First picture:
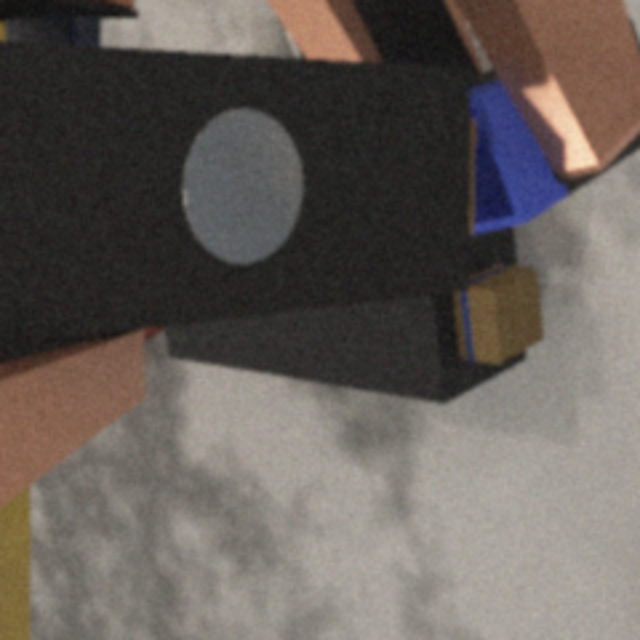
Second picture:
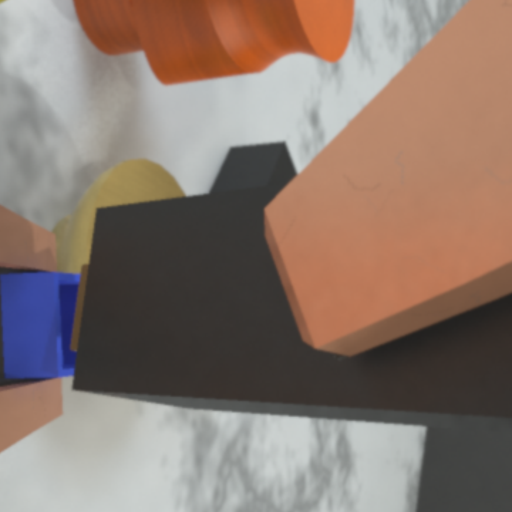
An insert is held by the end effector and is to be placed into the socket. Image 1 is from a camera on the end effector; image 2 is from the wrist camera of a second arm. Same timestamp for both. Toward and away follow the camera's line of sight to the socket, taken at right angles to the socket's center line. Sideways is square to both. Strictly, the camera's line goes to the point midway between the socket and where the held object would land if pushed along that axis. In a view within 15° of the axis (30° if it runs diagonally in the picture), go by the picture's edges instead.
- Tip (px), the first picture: [434, 174]
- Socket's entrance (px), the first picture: [452, 172]
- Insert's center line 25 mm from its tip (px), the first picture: [285, 178]
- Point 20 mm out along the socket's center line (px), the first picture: [356, 227]
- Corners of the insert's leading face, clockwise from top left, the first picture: [395, 120], [475, 121], [474, 230], [395, 225]
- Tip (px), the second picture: [106, 315]
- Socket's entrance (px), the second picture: [84, 324]
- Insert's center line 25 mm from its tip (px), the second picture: [220, 313]
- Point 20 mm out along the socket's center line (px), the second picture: [191, 321]
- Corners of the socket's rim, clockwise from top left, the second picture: [58, 280], [104, 283], [107, 364], [62, 369]
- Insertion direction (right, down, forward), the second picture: [-0.95, 0.01, 0.30]
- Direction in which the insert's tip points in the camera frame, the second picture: [-0.81, -0.03, 0.59]
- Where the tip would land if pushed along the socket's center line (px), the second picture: [80, 316]
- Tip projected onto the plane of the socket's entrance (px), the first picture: [457, 161]
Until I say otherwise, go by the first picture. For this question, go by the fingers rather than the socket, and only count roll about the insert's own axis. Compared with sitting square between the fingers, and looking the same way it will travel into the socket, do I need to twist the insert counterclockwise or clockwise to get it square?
counterclockwise
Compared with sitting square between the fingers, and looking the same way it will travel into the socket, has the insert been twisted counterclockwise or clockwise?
clockwise
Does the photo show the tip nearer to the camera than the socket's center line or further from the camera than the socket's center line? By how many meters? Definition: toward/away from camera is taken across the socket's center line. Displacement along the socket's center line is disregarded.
0.0016 m nearer
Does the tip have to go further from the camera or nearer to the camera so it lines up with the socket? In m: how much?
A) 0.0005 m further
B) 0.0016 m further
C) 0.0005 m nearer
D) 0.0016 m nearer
B
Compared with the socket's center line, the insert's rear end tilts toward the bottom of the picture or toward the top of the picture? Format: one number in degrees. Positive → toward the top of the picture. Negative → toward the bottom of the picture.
18
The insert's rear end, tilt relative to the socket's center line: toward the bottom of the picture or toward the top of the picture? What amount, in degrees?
18° up
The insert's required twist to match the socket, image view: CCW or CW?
CCW
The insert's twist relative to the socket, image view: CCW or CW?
CW
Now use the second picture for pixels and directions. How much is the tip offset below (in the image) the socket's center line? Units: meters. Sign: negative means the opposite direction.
-0.0013
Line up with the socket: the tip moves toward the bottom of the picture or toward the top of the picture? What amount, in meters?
0.0013 m down
